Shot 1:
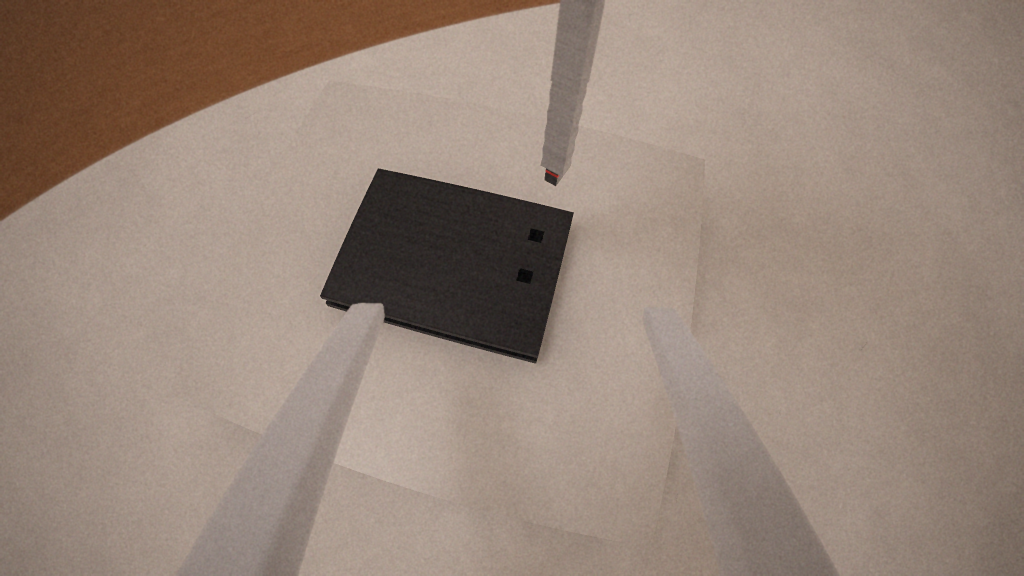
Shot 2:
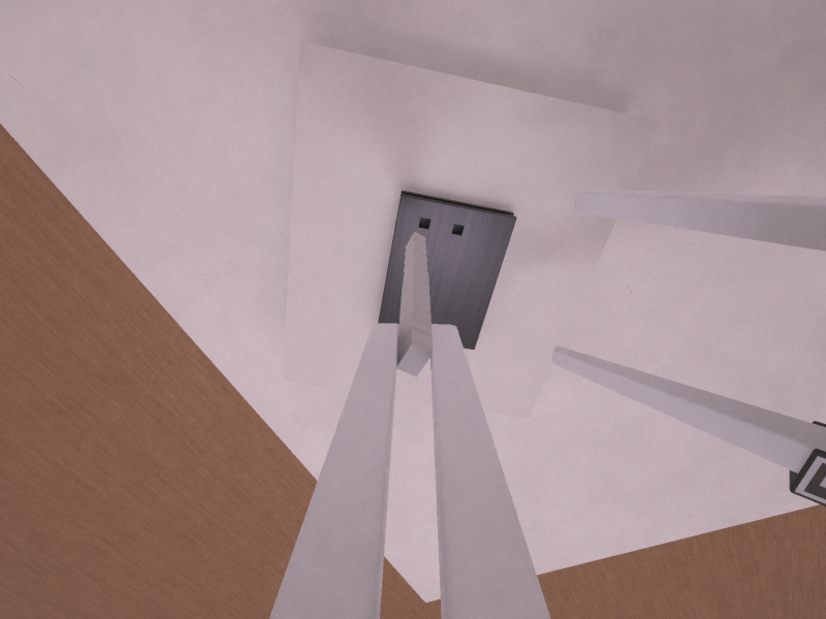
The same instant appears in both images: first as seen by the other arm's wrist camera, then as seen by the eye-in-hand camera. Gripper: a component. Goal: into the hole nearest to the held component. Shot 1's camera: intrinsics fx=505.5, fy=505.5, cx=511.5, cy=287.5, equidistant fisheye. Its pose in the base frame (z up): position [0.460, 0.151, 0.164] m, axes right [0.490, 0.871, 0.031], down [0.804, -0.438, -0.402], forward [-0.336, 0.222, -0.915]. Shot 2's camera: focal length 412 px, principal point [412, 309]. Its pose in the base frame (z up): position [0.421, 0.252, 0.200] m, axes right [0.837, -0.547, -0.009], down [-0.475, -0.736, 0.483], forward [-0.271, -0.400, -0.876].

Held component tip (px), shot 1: [553, 179]
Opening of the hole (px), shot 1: [536, 235]
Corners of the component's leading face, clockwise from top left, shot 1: [550, 171], [562, 177], [555, 186], [544, 180]
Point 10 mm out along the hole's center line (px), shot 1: [538, 219]
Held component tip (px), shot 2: [415, 236]
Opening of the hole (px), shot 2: [424, 223]
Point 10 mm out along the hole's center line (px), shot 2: [425, 230]
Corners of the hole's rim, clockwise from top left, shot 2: [420, 217], [430, 219], [428, 229], [418, 227]
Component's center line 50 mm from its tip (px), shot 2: [415, 294]
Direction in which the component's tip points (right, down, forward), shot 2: [0.01, -0.48, 0.88]
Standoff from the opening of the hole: 26.9 mm
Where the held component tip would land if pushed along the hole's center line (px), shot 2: [415, 217]
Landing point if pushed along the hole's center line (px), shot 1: [545, 225]
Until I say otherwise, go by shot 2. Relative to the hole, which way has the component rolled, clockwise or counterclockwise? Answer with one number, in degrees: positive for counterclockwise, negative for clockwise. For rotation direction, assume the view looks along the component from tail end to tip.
-18
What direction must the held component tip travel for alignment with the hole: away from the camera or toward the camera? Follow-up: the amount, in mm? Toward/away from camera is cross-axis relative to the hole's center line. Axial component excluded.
Away, 3.1 mm
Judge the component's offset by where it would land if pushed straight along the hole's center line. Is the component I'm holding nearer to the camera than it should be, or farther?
It's nearer than it should be.
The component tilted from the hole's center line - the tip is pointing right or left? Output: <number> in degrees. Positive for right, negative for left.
0
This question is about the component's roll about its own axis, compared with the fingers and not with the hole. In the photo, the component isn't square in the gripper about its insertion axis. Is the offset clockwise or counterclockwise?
Clockwise
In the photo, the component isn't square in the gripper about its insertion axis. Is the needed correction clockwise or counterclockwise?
Counterclockwise
